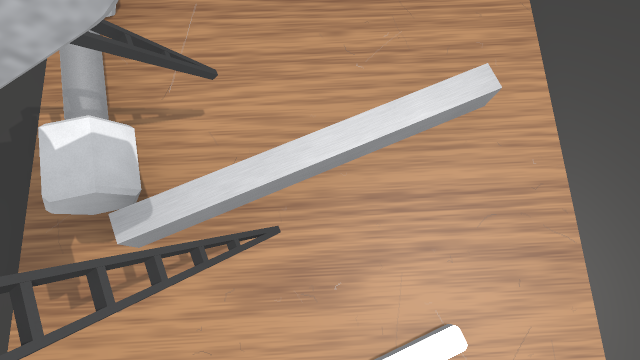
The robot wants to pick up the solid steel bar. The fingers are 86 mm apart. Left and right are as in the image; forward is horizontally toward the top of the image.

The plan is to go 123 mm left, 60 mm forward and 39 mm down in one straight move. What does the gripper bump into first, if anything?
The dumbbell
